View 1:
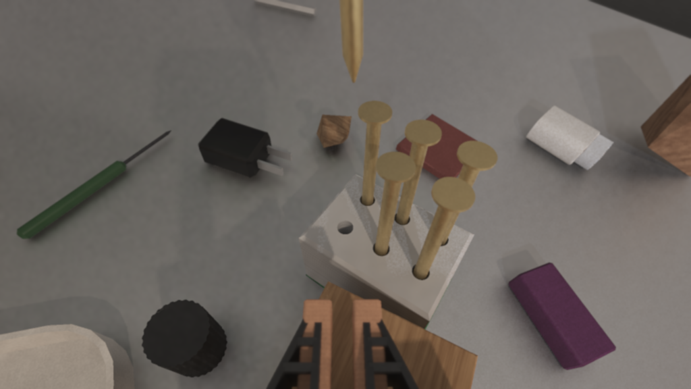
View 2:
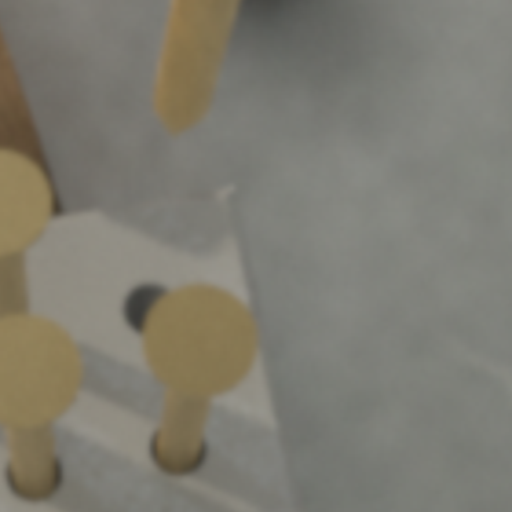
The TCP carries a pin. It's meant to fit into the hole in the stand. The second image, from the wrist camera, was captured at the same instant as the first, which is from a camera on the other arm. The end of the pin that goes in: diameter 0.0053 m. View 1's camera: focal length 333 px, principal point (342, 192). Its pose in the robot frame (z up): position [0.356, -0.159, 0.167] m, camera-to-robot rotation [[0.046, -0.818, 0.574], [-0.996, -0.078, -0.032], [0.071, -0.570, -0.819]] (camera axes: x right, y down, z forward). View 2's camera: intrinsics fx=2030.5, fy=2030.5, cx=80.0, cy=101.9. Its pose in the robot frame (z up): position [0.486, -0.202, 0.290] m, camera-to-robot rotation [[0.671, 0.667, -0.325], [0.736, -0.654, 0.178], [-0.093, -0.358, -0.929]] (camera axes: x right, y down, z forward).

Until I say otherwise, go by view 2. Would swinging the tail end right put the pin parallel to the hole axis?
no

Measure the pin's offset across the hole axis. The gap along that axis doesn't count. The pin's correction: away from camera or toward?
Away from the camera.

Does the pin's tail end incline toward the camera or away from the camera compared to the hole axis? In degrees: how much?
away, 1°

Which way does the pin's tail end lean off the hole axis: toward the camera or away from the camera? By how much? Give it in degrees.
away, 1°
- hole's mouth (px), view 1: (345, 227)
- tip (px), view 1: (353, 82)
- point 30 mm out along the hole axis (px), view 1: (345, 183)
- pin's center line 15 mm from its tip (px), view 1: (352, 25)
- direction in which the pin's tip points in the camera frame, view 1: [0.05, 0.63, 0.77]
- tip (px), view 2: (173, 133)
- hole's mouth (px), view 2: (150, 309)
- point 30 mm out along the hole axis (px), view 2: (159, 235)
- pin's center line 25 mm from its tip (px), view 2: (200, 19)
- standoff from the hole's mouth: 70.2 mm
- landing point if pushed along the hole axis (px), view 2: (150, 333)
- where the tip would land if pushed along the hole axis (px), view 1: (350, 223)
